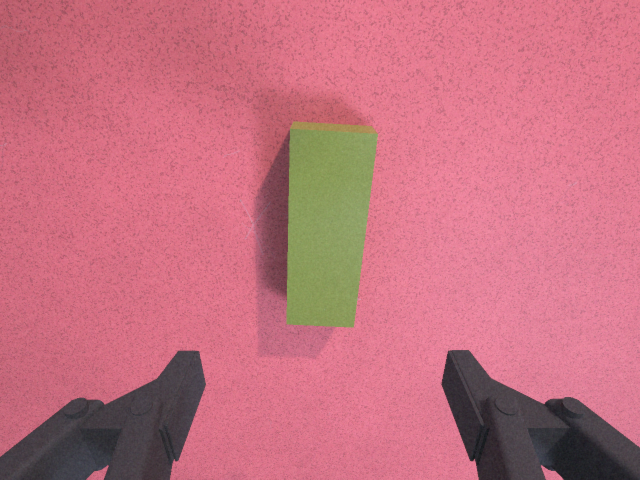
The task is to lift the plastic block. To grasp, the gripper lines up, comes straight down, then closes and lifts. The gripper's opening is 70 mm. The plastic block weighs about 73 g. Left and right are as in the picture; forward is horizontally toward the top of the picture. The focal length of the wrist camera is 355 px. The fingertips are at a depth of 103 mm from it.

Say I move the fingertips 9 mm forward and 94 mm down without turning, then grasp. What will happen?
It's held firmly, and lifts cleanly.

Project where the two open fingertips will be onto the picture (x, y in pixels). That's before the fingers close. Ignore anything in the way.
[255, 215] and [391, 214]
